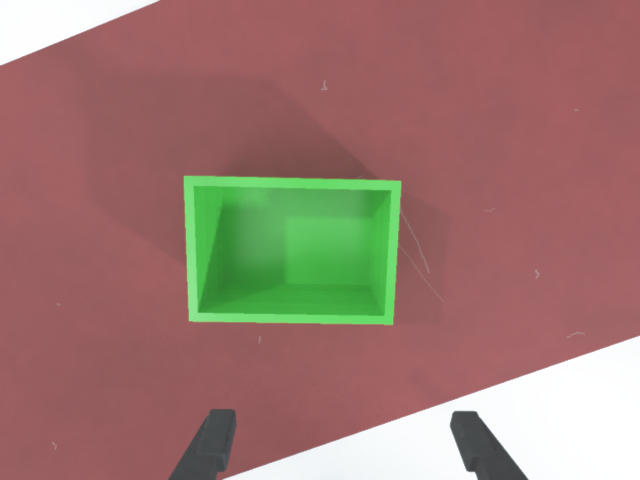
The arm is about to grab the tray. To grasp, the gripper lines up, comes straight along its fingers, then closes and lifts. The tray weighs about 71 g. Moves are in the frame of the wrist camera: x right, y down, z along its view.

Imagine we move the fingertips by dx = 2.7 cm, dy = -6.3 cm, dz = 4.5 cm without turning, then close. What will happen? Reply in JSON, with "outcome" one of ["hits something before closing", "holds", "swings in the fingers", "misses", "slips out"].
{"outcome": "misses"}

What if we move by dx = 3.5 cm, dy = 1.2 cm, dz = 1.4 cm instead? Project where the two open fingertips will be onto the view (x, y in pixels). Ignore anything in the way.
(349, 431) and (537, 432)

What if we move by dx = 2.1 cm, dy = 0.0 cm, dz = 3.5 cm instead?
(309, 374) and (471, 375)
